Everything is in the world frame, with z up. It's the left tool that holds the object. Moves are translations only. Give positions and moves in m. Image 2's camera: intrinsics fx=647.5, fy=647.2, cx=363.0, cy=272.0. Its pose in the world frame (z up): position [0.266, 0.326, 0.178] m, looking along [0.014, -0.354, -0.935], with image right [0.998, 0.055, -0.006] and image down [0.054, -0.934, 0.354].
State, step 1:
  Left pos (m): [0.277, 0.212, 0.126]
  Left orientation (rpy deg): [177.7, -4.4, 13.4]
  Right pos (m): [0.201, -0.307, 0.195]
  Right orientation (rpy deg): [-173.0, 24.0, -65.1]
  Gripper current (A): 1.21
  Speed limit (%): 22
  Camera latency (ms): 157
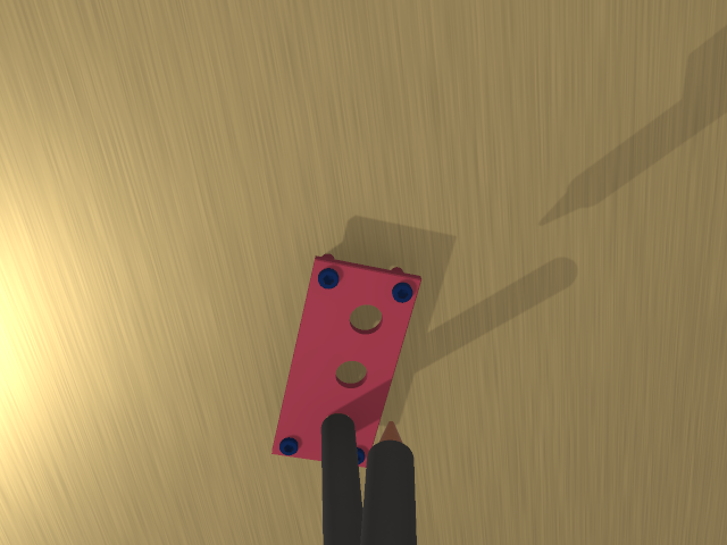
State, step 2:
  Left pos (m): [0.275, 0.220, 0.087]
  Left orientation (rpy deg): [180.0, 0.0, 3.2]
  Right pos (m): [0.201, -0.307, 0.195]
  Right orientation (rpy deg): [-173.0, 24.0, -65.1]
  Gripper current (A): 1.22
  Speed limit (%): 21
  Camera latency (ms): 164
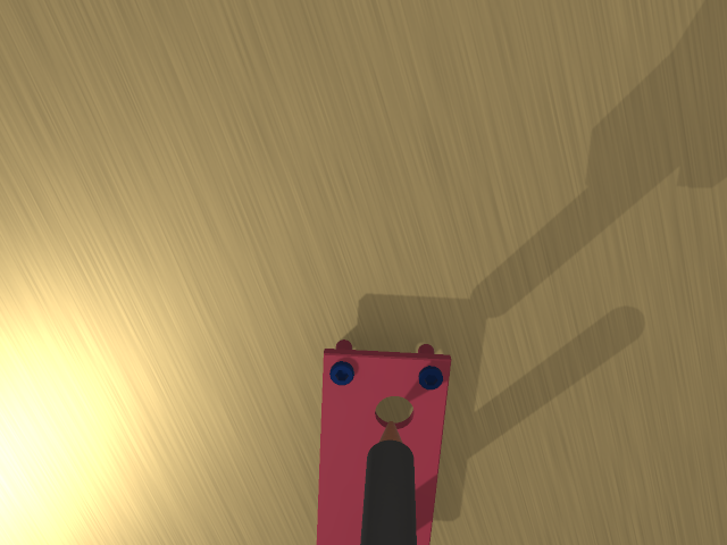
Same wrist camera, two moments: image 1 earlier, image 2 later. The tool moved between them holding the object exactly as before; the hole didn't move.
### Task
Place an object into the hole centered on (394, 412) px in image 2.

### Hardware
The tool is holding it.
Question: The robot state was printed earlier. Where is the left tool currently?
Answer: [0.275, 0.220, 0.087]
